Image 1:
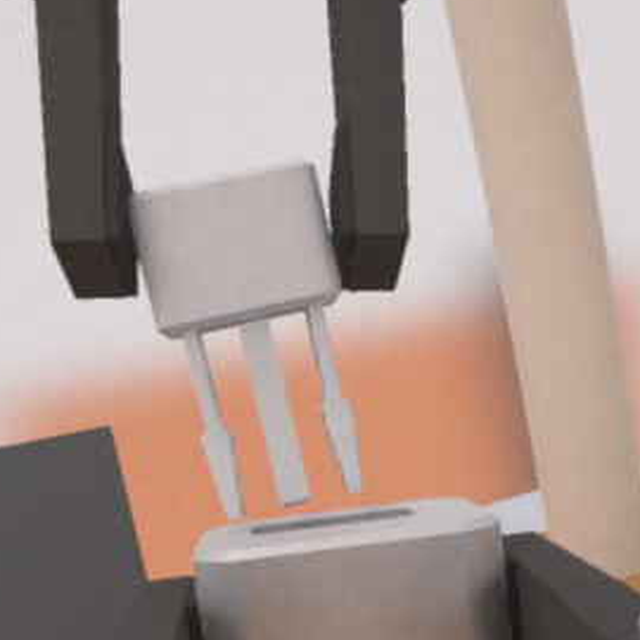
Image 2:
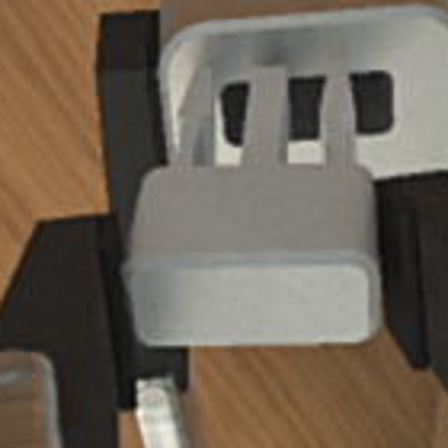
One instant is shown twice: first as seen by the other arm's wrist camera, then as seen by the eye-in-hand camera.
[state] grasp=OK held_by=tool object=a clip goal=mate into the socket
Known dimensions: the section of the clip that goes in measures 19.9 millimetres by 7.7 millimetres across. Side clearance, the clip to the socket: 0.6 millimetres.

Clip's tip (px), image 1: (295, 501)
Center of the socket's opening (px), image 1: (332, 521)
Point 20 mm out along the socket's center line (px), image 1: (313, 365)
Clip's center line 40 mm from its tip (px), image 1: (223, 195)
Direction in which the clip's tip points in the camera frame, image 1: [0.22, 0.96, 0.15]
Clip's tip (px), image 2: (271, 93)
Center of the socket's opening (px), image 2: (307, 109)
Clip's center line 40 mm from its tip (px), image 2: (251, 295)
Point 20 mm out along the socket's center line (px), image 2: (322, 196)
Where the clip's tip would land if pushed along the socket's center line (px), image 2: (270, 83)
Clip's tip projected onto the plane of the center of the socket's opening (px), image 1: (298, 521)

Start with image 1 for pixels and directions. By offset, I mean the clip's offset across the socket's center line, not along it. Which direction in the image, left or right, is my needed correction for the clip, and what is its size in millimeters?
Right, 4.5 mm

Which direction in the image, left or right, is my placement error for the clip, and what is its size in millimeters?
Left, 4.5 mm

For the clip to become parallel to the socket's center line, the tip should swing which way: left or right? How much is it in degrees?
Left, 6°

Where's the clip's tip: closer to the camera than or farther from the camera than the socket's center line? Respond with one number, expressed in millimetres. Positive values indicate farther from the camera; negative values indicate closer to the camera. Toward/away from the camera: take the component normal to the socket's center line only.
3.8

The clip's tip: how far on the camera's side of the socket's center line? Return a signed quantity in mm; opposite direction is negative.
-3.8

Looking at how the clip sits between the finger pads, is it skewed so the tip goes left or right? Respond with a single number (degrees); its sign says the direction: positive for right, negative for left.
11
